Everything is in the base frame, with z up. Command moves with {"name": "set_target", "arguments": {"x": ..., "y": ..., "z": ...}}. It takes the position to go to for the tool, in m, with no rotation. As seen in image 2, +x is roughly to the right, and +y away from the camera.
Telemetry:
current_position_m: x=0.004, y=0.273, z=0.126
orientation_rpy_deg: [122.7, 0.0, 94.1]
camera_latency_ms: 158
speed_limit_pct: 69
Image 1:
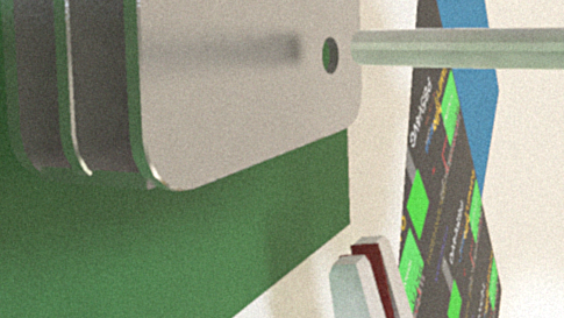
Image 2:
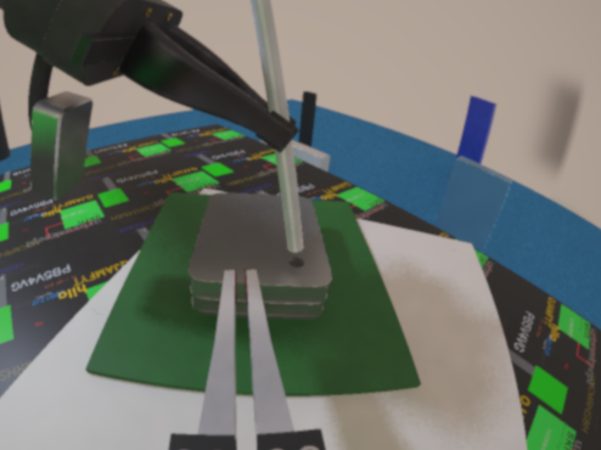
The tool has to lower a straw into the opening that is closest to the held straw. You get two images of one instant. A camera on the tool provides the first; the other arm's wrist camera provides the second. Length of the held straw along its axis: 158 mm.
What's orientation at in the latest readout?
[122.7, 0.0, 94.1]
